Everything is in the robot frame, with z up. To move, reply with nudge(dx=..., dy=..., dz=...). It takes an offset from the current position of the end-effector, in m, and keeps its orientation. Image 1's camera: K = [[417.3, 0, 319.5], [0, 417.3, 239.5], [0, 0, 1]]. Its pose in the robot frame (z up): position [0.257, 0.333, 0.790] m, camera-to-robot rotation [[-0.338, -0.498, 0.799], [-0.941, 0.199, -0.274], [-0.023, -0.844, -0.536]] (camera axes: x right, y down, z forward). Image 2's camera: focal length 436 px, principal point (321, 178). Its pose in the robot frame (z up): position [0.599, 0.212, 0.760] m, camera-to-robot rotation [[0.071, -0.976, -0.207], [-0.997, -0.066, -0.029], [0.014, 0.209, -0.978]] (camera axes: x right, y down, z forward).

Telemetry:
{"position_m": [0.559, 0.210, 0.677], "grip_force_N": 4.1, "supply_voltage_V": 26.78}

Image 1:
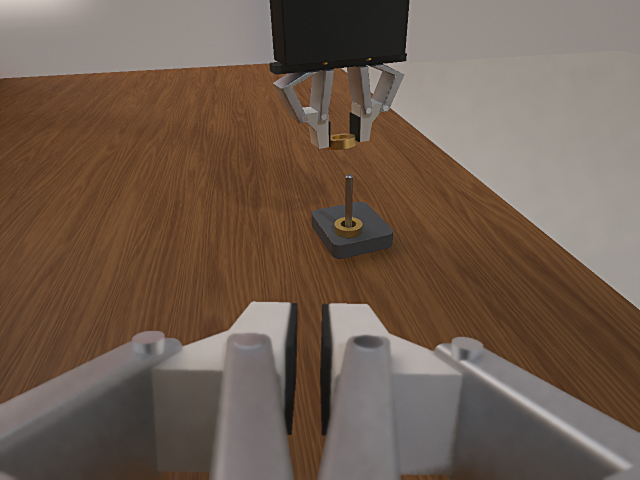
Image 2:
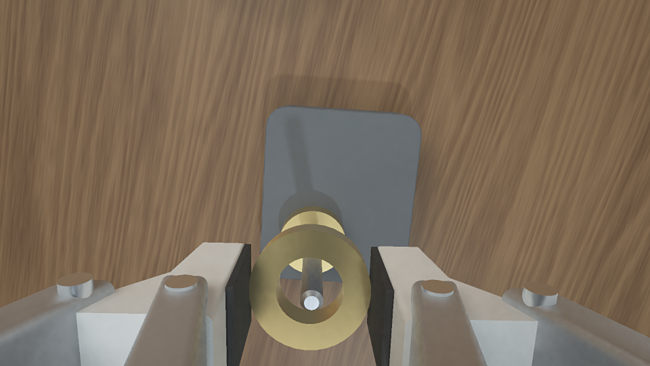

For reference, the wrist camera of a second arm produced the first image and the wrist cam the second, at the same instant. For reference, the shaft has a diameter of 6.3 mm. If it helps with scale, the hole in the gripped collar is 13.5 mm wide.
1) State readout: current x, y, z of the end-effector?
[0.559, 0.210, 0.677]
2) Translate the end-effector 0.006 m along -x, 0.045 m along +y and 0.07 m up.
nudge(dx=-0.006, dy=0.045, dz=0.070)
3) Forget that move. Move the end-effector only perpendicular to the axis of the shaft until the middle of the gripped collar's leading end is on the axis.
nudge(dx=-0.016, dy=-0.001, dz=0.000)
